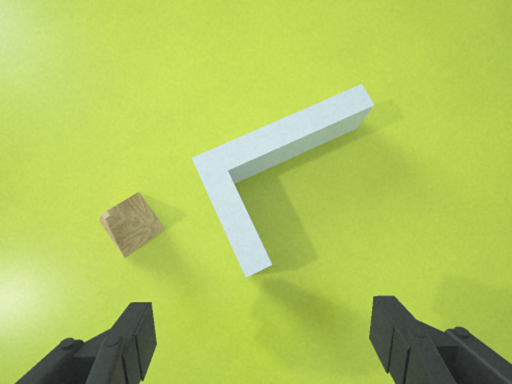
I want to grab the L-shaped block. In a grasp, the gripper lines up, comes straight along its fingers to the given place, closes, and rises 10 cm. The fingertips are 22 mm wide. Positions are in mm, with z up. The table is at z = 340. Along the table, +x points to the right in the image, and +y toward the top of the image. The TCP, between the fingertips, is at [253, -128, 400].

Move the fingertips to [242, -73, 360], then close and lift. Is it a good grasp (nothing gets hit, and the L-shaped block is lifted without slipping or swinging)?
Yes.

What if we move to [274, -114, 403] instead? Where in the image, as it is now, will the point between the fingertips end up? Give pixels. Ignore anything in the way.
[313, 286]

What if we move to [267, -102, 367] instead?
[287, 261]

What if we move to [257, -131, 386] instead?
[271, 321]

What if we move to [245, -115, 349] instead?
[246, 283]

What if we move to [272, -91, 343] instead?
[290, 242]
